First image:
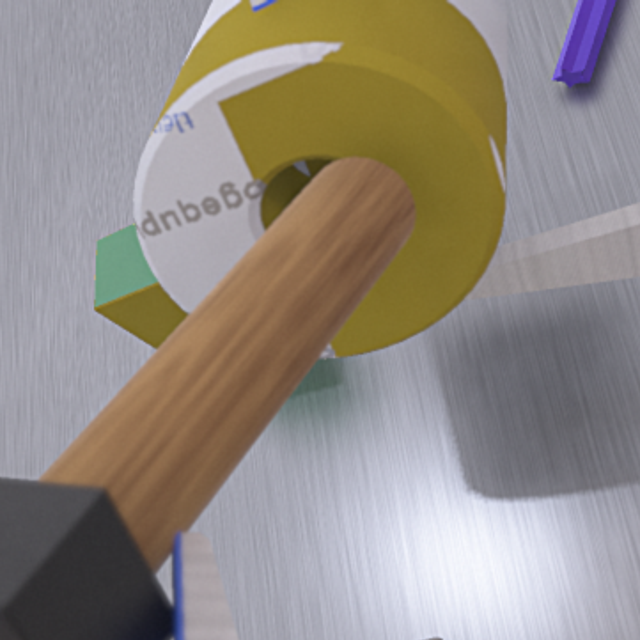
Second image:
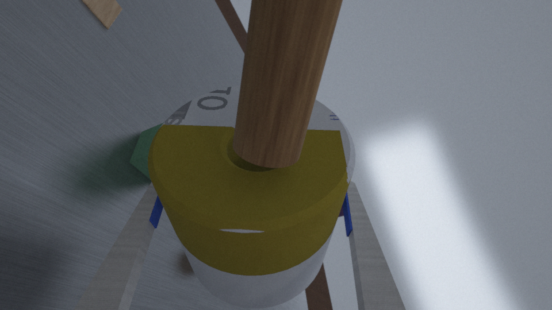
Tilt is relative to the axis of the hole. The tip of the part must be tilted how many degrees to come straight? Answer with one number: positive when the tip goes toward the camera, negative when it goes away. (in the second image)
-15°

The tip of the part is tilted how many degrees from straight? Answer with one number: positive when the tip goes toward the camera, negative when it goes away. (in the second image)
+15°

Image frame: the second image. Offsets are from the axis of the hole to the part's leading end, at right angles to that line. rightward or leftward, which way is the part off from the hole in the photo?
rightward

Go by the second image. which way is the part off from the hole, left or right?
right

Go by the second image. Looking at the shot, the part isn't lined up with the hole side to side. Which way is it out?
Right

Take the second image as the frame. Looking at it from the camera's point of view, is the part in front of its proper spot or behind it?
front

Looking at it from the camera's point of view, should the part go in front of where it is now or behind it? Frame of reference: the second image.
behind

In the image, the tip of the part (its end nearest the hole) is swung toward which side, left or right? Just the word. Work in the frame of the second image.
left

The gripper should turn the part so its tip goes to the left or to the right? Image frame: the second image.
So the tip goes to the right.

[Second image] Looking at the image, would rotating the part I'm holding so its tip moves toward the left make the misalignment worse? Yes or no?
Yes
